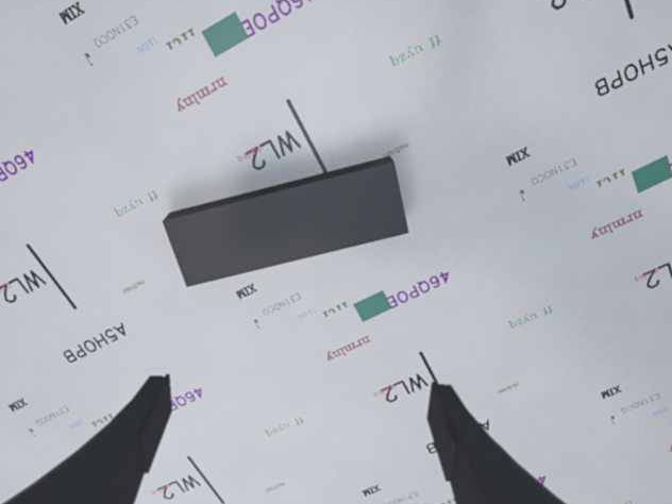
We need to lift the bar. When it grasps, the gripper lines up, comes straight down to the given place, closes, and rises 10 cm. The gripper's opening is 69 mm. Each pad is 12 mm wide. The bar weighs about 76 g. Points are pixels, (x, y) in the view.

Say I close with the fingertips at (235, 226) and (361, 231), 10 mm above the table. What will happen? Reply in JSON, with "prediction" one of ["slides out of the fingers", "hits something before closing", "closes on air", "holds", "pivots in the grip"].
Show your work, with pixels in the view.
Way in: a finger hits the bar at (233, 241).
Answer: {"prediction": "hits something before closing"}
